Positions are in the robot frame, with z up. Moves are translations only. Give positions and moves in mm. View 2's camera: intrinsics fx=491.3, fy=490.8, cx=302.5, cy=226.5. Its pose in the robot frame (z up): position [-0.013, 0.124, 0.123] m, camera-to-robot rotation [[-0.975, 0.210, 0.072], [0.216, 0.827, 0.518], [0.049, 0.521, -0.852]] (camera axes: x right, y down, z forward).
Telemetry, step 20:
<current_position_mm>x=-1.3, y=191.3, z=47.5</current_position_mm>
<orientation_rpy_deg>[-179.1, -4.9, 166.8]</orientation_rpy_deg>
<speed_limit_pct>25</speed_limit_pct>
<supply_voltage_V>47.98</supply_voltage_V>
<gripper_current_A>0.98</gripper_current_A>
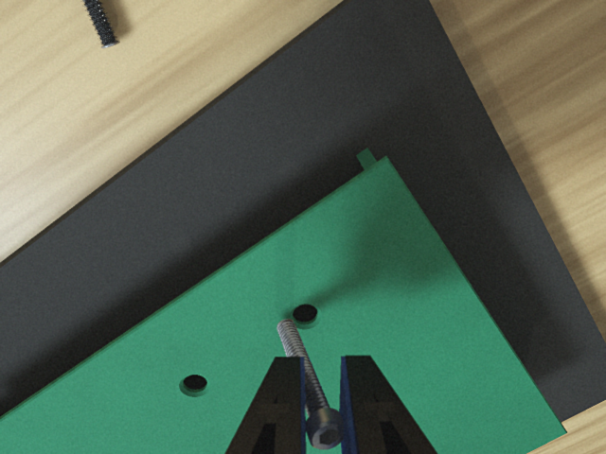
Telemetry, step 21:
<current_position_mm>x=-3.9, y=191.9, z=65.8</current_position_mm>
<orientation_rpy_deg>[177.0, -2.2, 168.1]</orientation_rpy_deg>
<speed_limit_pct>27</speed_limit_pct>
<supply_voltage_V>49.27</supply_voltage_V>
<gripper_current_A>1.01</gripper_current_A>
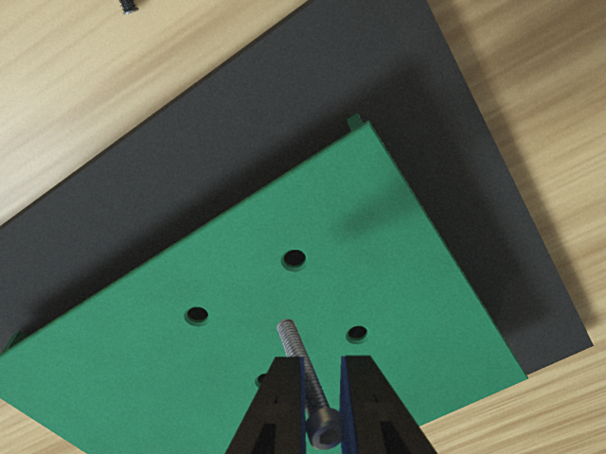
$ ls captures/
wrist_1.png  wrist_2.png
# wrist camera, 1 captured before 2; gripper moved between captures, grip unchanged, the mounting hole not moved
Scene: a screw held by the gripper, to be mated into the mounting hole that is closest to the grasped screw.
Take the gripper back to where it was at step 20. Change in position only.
x=2.6, y=-0.6, z=-18.3
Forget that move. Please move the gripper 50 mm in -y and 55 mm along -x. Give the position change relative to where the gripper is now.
x=-55.0, y=-50.0, z=0.0
